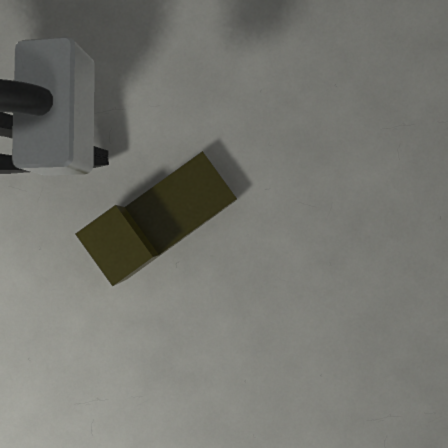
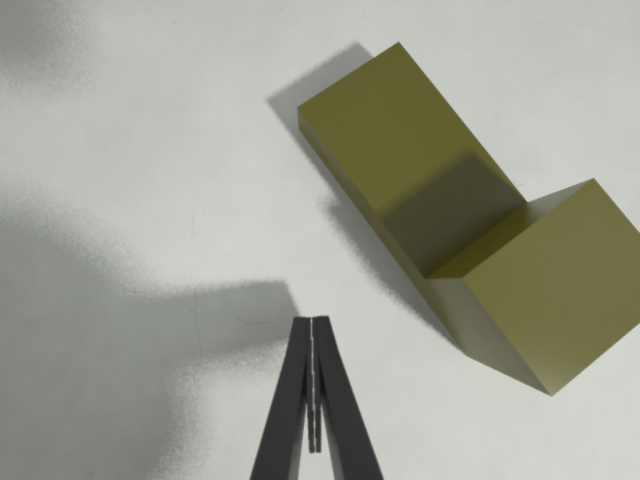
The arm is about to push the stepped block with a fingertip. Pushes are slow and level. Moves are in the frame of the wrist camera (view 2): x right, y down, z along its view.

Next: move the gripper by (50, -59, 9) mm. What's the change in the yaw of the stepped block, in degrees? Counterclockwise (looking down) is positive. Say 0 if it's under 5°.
-27

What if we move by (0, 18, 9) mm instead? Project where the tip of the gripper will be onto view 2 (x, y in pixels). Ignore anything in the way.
(312, 376)
